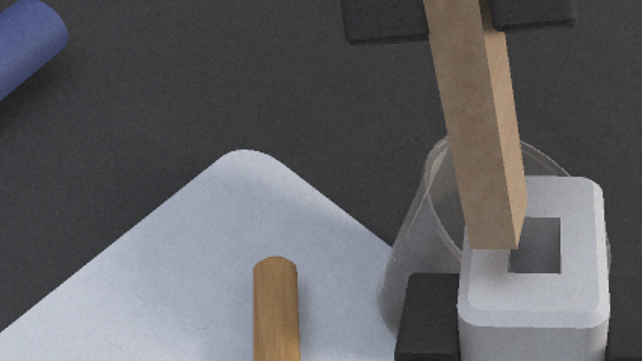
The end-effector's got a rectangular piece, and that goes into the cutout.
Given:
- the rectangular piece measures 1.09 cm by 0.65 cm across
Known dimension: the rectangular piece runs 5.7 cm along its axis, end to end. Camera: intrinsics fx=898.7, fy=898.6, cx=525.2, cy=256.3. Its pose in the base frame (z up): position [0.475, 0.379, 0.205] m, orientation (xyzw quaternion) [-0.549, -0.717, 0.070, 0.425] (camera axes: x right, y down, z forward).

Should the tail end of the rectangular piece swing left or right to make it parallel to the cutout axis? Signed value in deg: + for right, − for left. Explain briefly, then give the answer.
Tip at [500, 224]
30 mm back along its center line: [467, 27]
If it were straight, that would be at [496, 36]
The difference has a component of 29.9 px left
At about 8.43 px/mm, that's 29.9 / 8.43 = 3.5 mm
Its tail end leans asin(3.5 / 30) = 7° that way, so its tip points right
So: 7
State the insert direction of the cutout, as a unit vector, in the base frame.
[0.03, 0.53, -0.85]
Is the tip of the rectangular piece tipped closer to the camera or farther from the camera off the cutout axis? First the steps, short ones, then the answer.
If it were straight, the rectangular piece would be seen about 47° from end-on
It's seen about 53° from end-on
Its tail end leans 53 - 47 = 6° farther from the camera, so its tip points closer to the camera
So: Closer
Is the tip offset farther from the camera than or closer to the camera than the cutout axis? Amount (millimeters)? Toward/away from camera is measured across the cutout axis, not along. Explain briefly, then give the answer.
Tip at [500, 224], cutout at [534, 244]
Gap along the axis ≈ 9.7 mm
Pushed straight in, it lands at [500, 272]
Its miss has a component of 27.8 px closer to the camera
Scale that way ≈ 4.68 px/mm
Offset = 27.8 / 4.68 = 5.9 mm
So: 5.9 mm closer
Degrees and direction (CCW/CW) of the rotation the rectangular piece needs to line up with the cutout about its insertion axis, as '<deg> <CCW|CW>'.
7 CCW
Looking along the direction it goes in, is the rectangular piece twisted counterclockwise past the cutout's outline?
No.
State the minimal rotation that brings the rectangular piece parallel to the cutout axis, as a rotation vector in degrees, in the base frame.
[-7, 4, 2]
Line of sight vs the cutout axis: 46°
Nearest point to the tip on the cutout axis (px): [535, 196]
